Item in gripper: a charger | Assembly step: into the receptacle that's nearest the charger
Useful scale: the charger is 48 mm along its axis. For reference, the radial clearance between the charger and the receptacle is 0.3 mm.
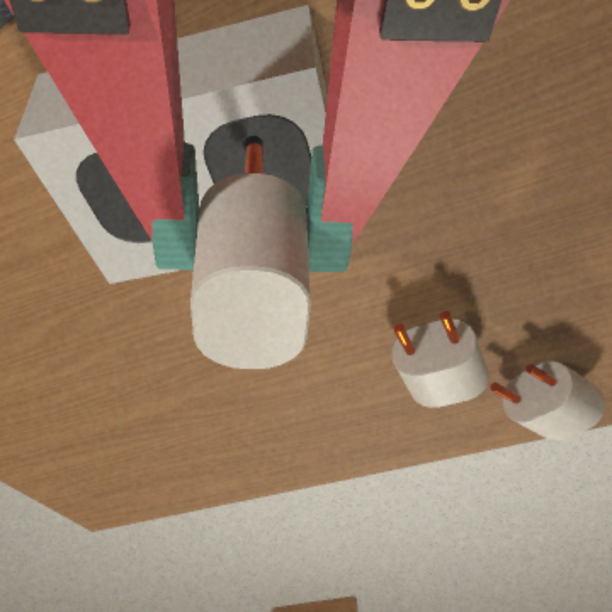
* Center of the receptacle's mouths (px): (261,171)
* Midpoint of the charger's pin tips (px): (254,179)
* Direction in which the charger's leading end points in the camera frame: [0.01, -0.78, 0.63]
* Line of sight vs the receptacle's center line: 39 degrees
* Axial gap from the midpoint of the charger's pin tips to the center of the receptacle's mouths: 11 mm
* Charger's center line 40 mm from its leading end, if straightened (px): (254,295)
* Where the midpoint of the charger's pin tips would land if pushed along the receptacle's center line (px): (254,152)
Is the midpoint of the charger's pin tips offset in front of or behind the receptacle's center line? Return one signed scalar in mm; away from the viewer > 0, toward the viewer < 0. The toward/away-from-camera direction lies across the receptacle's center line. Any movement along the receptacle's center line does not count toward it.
-6
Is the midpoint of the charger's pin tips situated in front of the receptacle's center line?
Yes
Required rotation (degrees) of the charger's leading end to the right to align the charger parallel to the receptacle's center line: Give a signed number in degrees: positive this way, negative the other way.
-1
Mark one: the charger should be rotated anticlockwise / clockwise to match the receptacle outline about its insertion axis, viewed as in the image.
anticlockwise
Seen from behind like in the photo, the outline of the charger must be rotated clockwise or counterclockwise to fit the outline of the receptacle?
counterclockwise
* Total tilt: 1 degree
